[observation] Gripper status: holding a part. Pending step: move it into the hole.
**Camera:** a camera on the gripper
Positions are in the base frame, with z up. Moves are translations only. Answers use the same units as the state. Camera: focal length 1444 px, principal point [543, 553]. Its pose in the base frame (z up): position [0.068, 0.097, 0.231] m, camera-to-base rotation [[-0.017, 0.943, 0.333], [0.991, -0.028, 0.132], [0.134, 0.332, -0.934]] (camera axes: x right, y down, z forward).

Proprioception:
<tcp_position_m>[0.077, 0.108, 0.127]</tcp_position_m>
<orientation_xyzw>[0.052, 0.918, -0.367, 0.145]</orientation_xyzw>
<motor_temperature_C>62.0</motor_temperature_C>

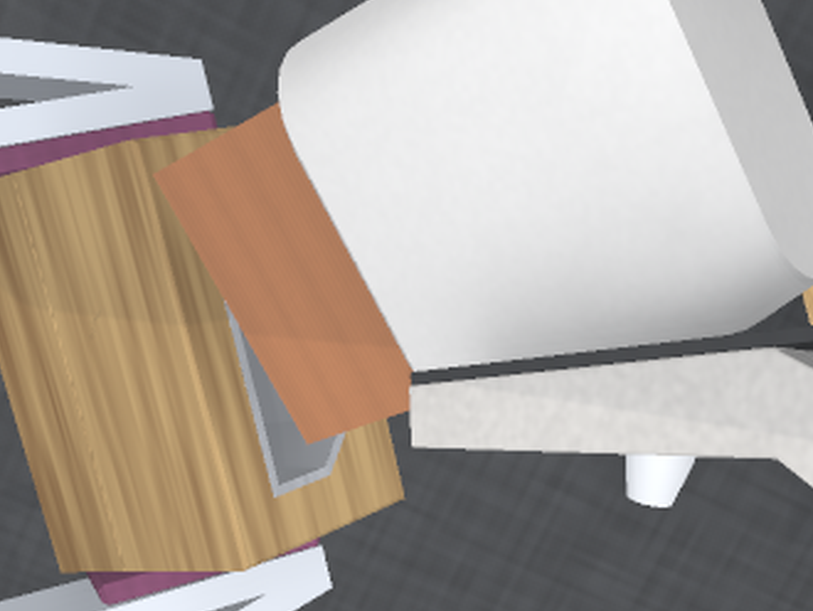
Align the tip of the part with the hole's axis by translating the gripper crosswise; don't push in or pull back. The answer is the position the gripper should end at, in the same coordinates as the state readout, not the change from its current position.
[0.081, 0.114, 0.122]

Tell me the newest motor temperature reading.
62.0 C
